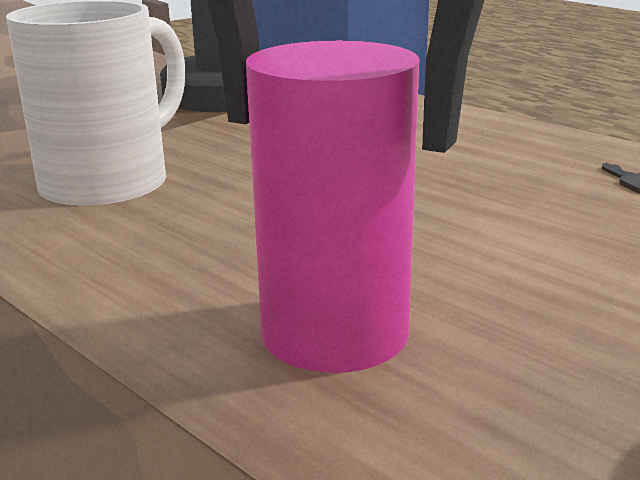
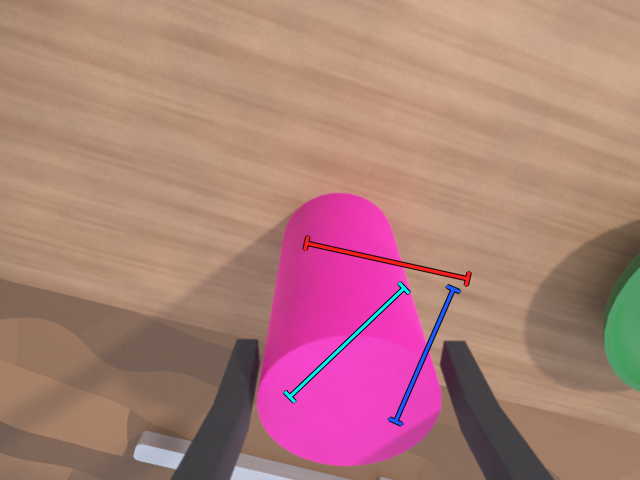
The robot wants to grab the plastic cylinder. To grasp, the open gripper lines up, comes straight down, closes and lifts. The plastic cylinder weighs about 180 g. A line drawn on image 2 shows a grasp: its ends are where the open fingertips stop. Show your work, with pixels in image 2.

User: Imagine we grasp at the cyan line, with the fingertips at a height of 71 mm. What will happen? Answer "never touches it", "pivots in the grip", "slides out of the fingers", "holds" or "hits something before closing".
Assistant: Open fingertips: (289, 396) and (404, 288)
Way in: clear.
The fingers overlap it by 25 mm from their tips.
Width at the pads: 51 mm
Once gripped, the pads press on it head-on.
Weight: about 180 g
Center of mass: (342, 305), 1 mm horizontally from the middle of where it's gripped
The pads can hold that.
Answer: holds
